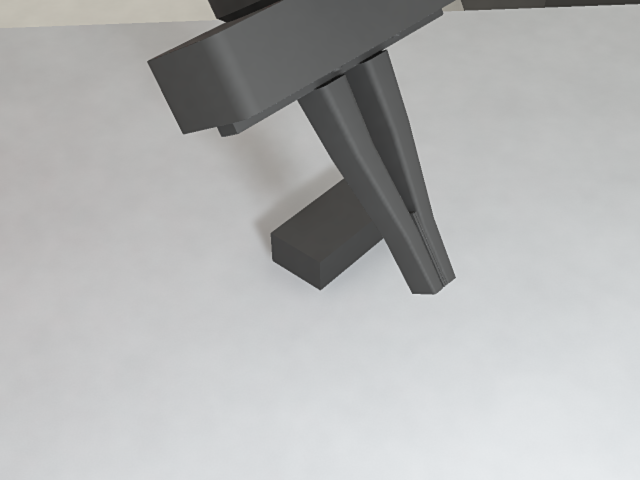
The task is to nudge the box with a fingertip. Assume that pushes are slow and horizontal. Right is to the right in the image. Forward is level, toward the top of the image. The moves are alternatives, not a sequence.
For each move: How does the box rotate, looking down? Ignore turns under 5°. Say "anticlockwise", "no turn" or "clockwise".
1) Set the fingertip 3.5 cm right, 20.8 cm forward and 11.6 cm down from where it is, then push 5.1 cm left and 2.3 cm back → no turn
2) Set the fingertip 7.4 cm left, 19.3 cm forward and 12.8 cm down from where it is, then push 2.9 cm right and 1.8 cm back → no turn
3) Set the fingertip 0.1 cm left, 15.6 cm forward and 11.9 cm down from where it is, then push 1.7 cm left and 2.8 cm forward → anticlockwise
